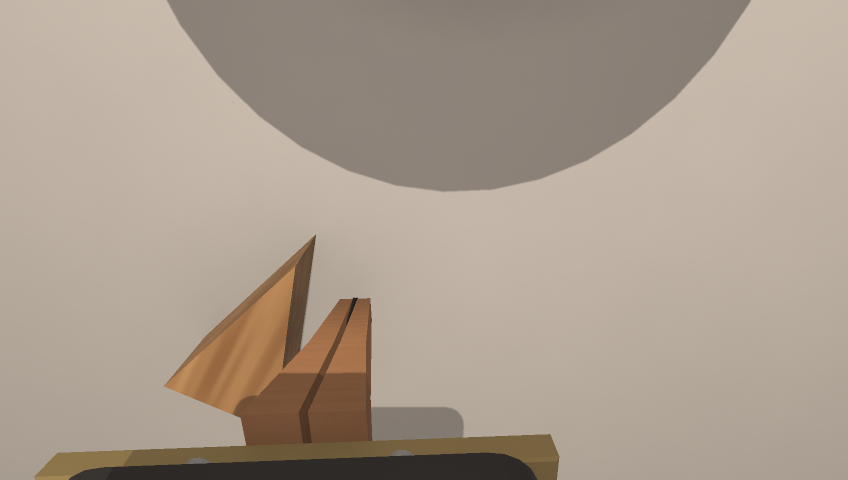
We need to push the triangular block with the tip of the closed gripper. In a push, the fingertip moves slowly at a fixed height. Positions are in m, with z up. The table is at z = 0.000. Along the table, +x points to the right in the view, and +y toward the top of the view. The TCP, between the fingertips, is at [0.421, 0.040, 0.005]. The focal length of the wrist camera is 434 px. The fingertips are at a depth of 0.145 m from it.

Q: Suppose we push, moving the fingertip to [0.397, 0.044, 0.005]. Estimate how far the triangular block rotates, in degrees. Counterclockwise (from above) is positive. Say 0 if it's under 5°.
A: 26

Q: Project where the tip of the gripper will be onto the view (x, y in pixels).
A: [281, 297]

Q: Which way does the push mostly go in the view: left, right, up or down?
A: left

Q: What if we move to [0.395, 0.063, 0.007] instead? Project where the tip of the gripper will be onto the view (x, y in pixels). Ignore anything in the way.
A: [268, 247]
